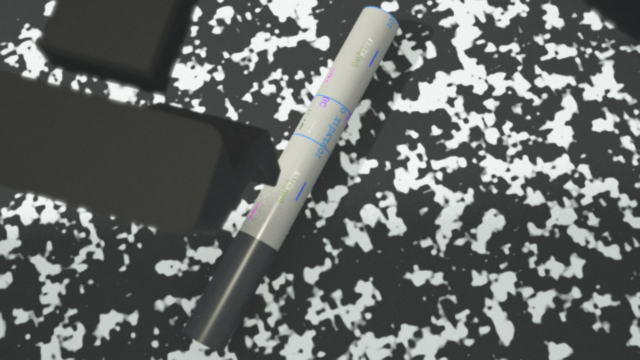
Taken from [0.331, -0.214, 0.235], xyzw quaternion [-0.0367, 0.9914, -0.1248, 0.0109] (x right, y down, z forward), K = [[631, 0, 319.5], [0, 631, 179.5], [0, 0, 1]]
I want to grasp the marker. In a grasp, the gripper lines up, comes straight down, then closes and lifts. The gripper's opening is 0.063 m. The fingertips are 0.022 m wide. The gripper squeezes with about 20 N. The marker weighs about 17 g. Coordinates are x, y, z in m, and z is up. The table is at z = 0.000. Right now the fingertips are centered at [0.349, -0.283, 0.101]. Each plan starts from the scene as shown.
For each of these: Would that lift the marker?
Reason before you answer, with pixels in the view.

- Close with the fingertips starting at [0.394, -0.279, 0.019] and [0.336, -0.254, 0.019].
Open fingertips: [167, 140] and [321, 220]
Their height above the table: 0.019 m
Way in: clear.
Between the pads: nothing. They close 0.003 m short of it.
Answer: No

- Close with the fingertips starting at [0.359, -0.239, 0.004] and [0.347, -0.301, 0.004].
Open fingertips: [256, 263] and [303, 107]
Their height above the table: 0.004 m
Way in: a finger hits the marker at [238, 269].
Answer: No
